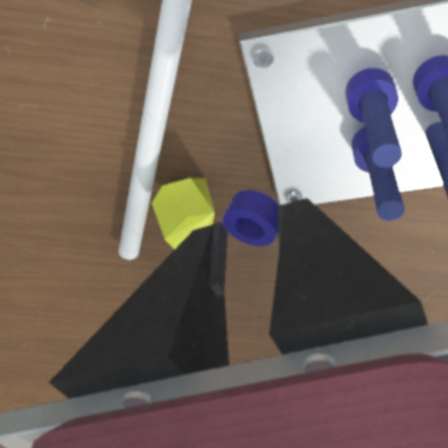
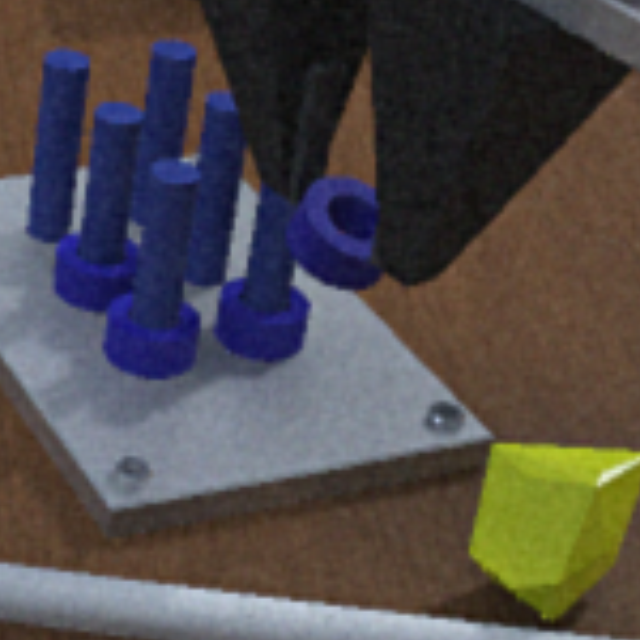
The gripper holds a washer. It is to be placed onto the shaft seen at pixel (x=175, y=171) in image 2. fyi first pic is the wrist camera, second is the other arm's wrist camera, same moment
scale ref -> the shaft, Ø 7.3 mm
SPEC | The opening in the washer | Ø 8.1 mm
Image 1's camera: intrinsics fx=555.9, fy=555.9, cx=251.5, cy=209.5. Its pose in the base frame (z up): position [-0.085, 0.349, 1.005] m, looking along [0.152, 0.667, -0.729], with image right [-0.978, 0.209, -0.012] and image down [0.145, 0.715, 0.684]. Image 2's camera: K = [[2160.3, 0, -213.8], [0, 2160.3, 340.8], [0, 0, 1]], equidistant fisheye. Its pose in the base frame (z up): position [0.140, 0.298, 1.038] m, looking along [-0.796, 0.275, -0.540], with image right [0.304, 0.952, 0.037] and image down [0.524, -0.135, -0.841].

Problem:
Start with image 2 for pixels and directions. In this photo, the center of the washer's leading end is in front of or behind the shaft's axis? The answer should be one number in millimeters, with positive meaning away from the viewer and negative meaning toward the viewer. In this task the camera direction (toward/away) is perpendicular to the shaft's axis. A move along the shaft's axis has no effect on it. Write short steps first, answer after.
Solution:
Image 2: leading end at (335, 251), shaft at (175, 171)
Image 1: leading end at (257, 208), shaft at (387, 156)
Let g be the gap along the axis, d the offset away from image 2's camera, and s the offset to the right in image 2
s ≈ 23.5 mm
In image 2 it looks -7.2 mm out along the axis: 0.89 g + 0.46 d - 0.02 s = -7.2
In image 1 it looks -34.4 mm across the axis (right is positive): 0.75 d - 0.67 s = -34.4
Solving: g = 5.3 mm, d = -24.9 mm
=> -24.9
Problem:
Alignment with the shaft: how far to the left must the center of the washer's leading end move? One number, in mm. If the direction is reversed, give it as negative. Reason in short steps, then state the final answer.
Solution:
Leading end at (335, 251), shaft at (175, 171)
Gap along the axis ≈ 5.4 mm
Pushed straight on, it lands at (328, 286)
Its miss has a component of 169.3 px to the right
Scale that way ≈ 7.21 px/mm
Offset = 169.3 / 7.21 = 23.5 mm
=> 23.5
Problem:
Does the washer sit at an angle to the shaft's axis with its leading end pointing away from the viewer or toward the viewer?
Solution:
Away
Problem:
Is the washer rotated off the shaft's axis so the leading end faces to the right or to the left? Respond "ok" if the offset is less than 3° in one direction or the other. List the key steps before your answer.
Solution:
Leading end at (335, 251)
10 mm back along its center line: (364, 201)
If it were straight, that would be at (347, 184)
The difference has a component of 19.0 px to the right
At about 7.7 px/mm, that's 19.0 / 7.7 = 2.5 mm
Its tail end leans asin(2.5 / 10) = 14° that way, so its leading end points to the left
=> Left
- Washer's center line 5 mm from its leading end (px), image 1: (251, 223)
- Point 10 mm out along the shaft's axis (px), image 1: (394, 182)
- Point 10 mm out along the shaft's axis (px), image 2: (184, 109)
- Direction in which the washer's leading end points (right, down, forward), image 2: [-0.21, 0.61, 0.76]
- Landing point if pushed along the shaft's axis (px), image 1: (258, 194)
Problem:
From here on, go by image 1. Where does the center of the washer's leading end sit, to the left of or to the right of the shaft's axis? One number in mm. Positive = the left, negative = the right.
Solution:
33.7
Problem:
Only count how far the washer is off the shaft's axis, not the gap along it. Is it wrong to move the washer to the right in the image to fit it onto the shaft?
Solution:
No
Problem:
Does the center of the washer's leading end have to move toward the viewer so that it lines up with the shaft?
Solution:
Yes
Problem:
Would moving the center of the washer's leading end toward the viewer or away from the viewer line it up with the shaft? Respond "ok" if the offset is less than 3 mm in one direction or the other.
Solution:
Toward
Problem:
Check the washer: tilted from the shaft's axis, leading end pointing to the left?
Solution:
No
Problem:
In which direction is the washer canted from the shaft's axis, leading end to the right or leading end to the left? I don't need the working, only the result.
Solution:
Right
